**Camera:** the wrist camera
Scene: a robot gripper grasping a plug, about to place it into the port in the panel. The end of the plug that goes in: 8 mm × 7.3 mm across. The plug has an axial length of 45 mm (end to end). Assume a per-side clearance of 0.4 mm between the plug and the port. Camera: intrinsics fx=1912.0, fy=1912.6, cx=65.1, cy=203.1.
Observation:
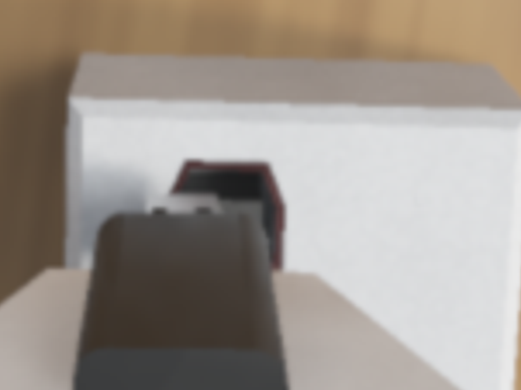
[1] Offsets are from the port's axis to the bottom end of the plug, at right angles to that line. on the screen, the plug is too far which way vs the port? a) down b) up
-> a

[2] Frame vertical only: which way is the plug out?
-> Toward the bottom

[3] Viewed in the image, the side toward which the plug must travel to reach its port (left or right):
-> Right

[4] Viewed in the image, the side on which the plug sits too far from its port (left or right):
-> Left
